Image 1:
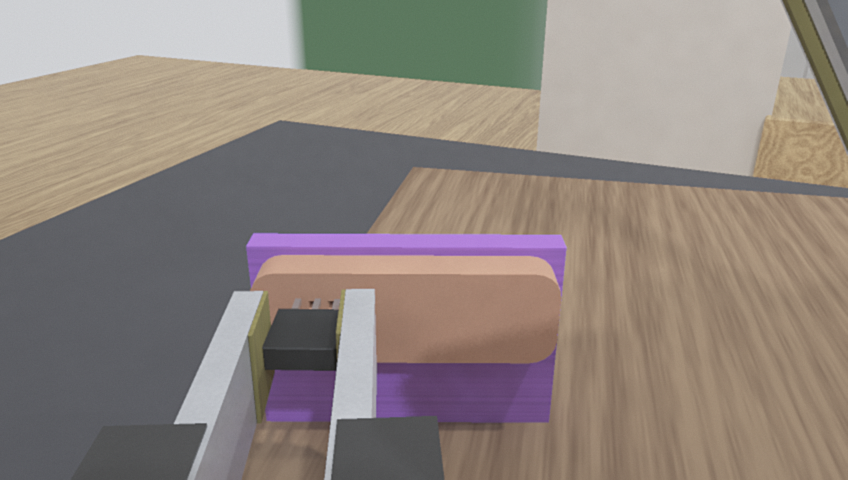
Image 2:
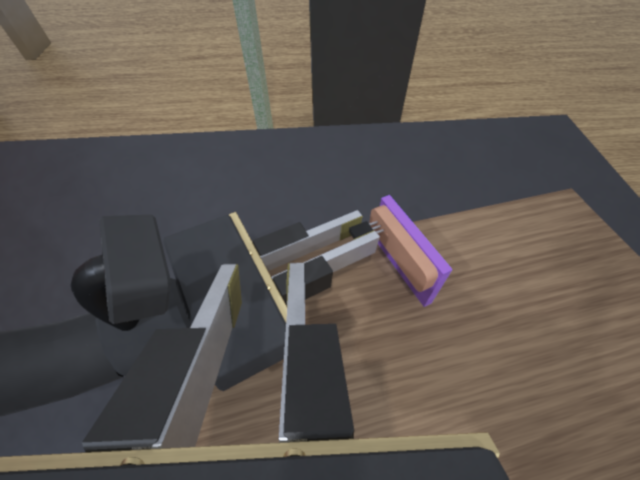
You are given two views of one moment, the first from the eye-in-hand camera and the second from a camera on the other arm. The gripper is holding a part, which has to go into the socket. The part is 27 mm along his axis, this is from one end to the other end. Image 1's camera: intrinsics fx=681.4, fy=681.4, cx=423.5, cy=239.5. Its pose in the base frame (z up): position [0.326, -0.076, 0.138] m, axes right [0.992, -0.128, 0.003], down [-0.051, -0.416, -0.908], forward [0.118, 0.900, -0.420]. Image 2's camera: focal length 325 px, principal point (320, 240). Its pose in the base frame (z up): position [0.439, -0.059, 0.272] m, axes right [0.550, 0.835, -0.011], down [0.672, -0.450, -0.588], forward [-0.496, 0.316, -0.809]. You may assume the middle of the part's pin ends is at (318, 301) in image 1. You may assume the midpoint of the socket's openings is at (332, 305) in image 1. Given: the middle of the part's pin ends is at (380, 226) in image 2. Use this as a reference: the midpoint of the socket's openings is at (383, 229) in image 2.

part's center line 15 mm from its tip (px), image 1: (308, 331)
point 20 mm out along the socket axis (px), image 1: (321, 348)
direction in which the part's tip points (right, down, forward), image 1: [0.02, -0.41, 0.91]
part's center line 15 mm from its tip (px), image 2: (365, 231)
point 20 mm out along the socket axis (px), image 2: (363, 237)
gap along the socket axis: 1.8 mm
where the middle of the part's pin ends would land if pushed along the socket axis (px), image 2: (382, 225)
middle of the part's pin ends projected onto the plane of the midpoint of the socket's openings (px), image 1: (319, 297)
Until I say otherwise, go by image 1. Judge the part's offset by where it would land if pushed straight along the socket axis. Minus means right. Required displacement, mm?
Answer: -3.9 mm
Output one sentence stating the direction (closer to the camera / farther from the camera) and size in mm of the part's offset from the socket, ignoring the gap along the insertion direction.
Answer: The part is 1.3 mm closer to the camera.
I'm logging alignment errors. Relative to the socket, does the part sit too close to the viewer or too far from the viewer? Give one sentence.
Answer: It sits too close to the viewer.
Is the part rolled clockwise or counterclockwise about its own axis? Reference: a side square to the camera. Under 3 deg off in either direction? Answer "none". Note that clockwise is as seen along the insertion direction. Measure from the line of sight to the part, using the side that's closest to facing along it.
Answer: counterclockwise
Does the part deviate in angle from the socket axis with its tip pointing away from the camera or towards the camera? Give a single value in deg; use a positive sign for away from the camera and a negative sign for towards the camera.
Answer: 0
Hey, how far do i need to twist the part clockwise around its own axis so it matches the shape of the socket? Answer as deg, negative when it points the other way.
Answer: 0
